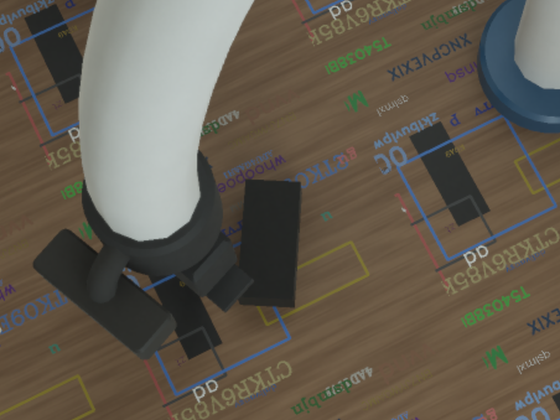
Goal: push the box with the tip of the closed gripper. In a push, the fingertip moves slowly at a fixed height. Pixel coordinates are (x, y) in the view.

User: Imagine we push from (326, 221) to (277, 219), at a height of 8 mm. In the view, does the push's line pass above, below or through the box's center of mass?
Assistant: Above it

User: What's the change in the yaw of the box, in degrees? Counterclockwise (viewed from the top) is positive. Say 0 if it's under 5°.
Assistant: 33
